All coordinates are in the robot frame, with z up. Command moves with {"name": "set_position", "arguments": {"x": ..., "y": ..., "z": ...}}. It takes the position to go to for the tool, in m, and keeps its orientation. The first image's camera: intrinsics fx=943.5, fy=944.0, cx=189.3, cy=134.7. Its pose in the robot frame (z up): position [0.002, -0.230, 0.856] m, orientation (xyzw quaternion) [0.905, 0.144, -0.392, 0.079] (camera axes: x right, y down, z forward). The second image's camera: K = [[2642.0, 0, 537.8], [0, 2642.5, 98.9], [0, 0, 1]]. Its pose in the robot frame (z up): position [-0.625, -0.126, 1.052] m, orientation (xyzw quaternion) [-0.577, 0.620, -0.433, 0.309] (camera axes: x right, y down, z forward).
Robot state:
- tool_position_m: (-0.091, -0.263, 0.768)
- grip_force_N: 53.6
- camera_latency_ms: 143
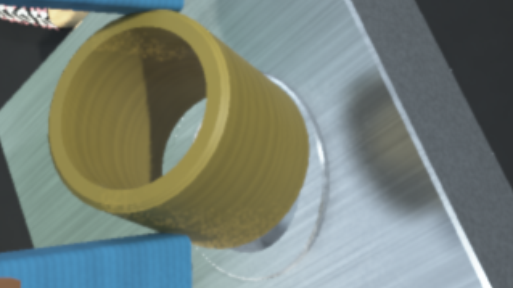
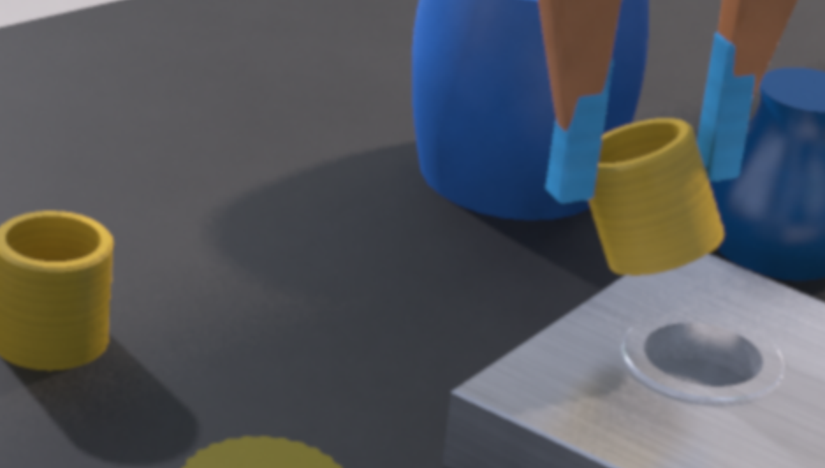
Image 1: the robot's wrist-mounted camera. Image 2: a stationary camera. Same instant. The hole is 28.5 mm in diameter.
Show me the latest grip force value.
53.6 N
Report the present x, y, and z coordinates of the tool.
(-0.091, -0.263, 0.768)
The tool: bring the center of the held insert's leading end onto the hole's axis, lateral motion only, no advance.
{"name": "set_position", "arguments": {"x": -0.105, "y": -0.272, "z": 0.768}}
